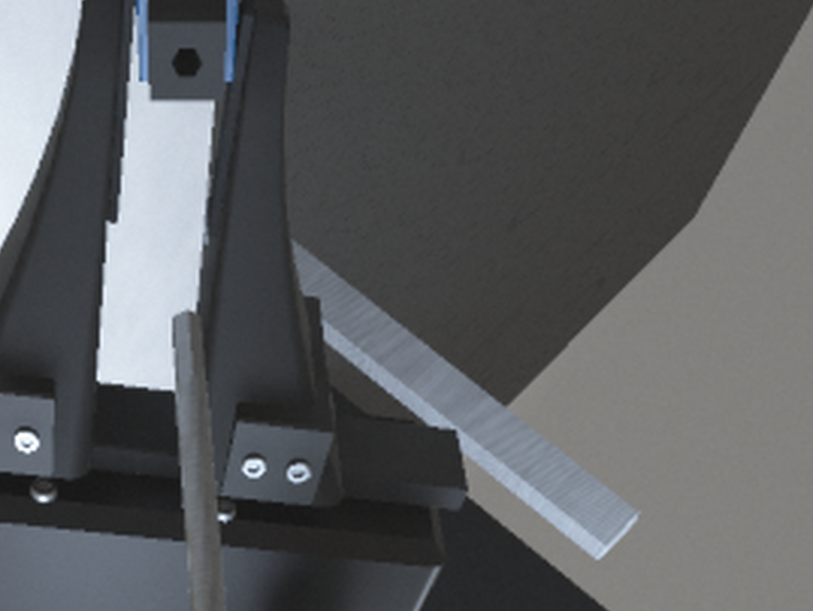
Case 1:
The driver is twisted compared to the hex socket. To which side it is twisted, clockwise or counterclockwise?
Counterclockwise

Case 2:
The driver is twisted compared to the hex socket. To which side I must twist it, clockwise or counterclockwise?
Clockwise

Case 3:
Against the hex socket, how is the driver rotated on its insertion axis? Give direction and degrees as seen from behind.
Anticlockwise 24°

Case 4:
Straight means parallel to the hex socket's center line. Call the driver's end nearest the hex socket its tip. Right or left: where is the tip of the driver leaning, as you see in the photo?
left

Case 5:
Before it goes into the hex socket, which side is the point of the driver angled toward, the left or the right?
It's angled toward the left.

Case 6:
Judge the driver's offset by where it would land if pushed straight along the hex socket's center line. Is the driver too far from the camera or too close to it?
Too far from the camera, by 4 mm.

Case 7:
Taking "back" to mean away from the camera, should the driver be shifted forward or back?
forward

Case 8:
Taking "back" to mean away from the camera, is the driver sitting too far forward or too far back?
too far back
